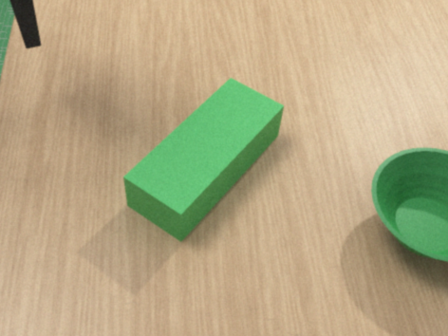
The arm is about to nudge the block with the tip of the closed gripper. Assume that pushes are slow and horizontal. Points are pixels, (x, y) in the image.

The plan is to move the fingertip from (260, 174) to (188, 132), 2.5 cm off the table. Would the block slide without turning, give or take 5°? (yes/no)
no
